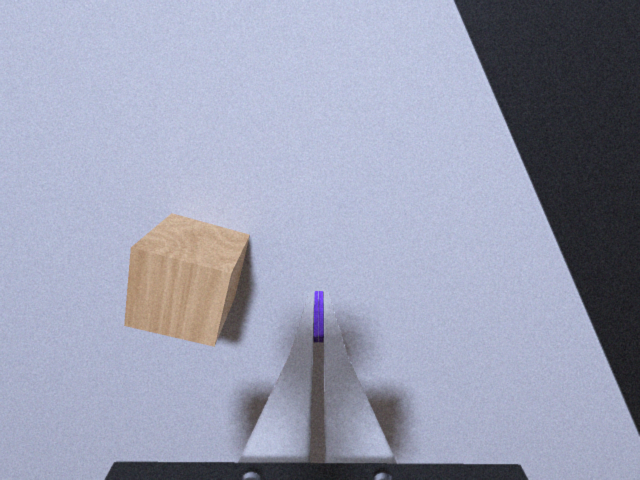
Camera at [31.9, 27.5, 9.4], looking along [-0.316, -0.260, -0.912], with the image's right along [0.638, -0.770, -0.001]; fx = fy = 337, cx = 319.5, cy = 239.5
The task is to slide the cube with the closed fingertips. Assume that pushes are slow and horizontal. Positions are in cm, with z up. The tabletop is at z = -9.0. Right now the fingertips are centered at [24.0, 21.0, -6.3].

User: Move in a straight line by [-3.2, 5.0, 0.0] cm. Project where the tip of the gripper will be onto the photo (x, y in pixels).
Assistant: [209, 282]

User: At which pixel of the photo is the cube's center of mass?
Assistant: [192, 276]

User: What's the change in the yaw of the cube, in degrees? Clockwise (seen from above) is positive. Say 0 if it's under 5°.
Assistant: 0
